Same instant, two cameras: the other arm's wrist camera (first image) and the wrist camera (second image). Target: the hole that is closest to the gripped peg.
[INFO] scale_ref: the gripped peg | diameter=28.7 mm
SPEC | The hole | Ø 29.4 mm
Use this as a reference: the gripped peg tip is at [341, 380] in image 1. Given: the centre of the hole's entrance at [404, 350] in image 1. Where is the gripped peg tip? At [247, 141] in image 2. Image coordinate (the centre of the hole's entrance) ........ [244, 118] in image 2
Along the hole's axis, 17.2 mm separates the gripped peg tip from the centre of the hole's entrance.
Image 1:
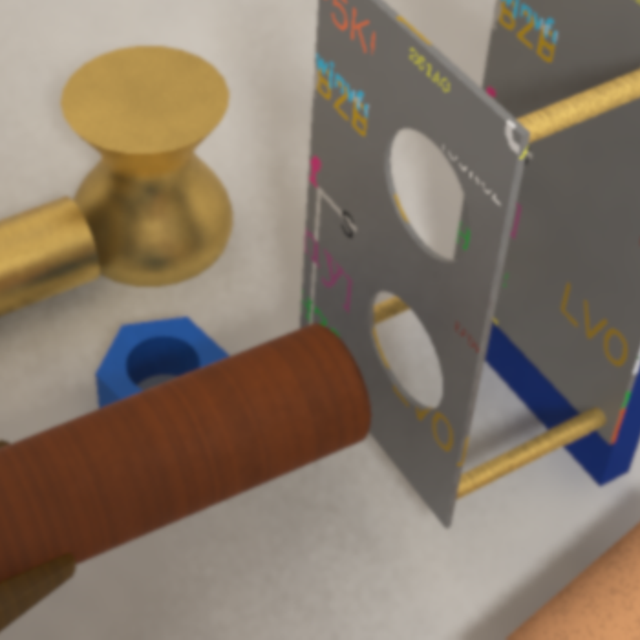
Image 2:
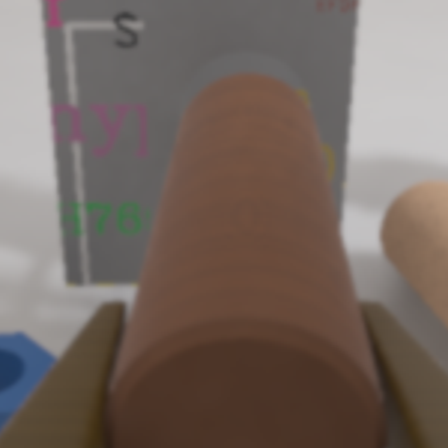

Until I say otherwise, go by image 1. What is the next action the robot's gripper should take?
It's lined up and straight, so slide it straight in.
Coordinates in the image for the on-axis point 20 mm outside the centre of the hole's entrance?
[331, 384]
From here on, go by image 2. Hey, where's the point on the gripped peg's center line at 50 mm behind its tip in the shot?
[246, 239]
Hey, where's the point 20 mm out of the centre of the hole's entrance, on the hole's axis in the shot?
[248, 145]
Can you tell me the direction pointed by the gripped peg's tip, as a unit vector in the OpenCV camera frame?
[0.04, -0.46, 0.89]
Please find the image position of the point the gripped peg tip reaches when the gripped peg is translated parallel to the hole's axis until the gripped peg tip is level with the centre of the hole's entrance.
[244, 119]
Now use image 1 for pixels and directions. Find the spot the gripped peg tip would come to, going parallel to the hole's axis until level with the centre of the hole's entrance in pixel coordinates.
[403, 351]
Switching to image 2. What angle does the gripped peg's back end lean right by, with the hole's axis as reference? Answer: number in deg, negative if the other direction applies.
-3
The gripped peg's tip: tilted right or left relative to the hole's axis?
right
